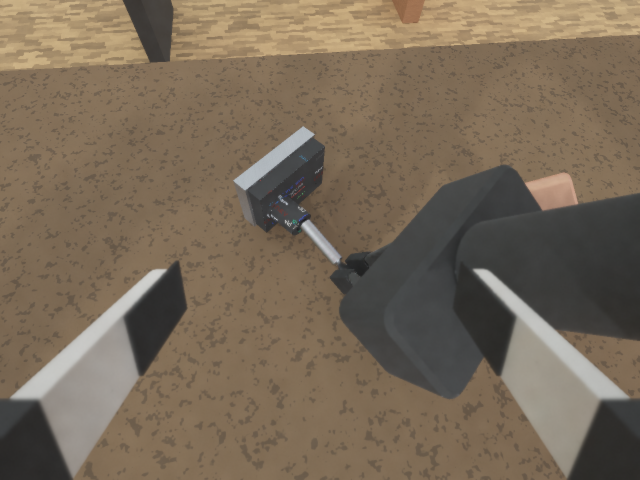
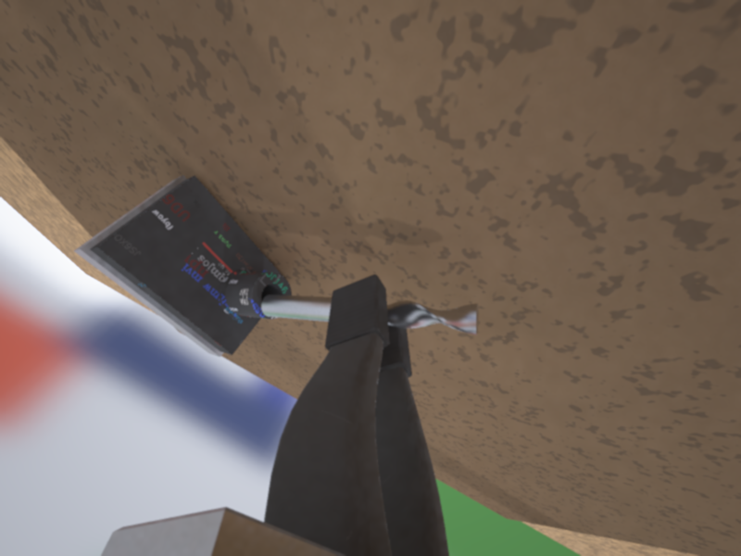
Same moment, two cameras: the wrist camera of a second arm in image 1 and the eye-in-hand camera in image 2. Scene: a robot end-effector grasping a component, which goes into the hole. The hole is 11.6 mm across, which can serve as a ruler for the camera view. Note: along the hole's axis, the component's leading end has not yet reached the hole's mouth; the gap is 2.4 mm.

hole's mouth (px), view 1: (302, 224)
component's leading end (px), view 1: (304, 223)
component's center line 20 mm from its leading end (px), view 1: (320, 241)
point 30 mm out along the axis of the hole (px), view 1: (330, 247)
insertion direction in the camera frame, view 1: [-0.75, -0.60, 0.27]
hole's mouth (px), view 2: (273, 295)
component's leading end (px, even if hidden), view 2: (268, 305)
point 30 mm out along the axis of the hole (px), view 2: (315, 297)
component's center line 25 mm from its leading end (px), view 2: (311, 308)
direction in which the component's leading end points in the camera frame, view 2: [-0.88, -0.01, 0.48]
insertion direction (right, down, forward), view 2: [-0.78, 0.01, 0.63]
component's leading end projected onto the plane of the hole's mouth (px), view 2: (265, 305)
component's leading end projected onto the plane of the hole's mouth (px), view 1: (301, 221)
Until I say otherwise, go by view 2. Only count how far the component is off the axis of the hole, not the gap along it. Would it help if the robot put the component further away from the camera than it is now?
Yes
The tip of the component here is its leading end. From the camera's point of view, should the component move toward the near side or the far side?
Toward the far side.
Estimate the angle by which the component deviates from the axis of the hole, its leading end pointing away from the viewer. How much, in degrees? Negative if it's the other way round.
-10.2
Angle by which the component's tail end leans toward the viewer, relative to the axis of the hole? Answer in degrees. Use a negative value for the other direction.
-10.2
